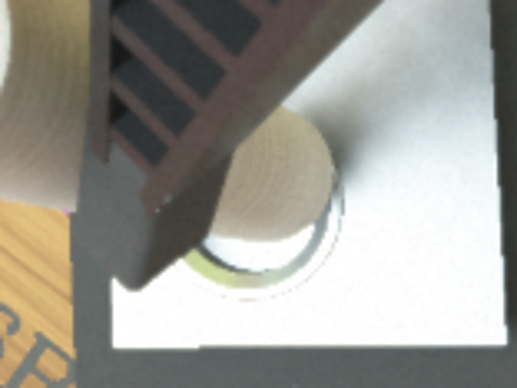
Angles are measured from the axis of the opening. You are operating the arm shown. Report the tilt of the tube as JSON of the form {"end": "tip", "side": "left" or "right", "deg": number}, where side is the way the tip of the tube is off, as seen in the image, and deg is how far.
{"end": "tip", "side": "right", "deg": 6}
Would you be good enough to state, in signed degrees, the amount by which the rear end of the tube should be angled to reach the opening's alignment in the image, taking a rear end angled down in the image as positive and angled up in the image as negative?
+5°
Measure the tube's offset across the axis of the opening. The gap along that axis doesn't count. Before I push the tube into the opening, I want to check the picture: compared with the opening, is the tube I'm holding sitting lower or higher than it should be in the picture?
higher
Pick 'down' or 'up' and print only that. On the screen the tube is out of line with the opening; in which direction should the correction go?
down
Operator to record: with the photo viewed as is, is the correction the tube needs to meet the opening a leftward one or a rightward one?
Leftward
